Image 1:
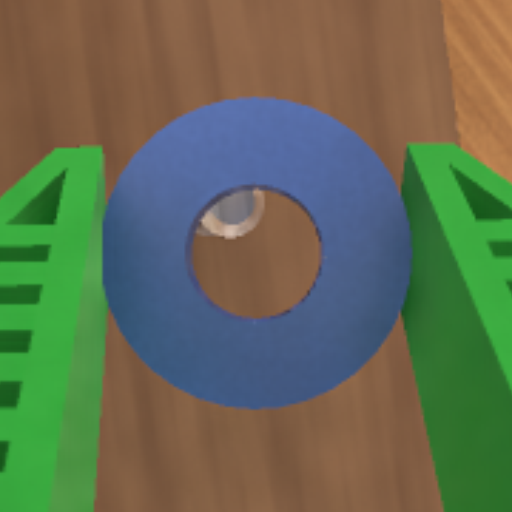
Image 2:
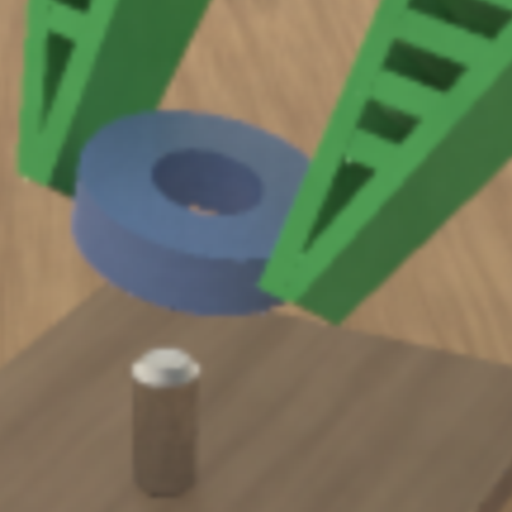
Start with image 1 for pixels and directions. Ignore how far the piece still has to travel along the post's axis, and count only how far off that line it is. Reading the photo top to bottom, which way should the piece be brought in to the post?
Toward the top
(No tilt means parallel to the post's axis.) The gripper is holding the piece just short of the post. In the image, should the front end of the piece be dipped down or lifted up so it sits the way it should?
up
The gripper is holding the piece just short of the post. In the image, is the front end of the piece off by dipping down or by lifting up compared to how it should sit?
down
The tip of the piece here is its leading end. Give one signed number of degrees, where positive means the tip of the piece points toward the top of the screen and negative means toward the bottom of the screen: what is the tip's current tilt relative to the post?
-2
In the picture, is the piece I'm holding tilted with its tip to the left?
No
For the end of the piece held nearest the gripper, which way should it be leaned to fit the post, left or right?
right
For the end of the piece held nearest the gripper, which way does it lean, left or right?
left
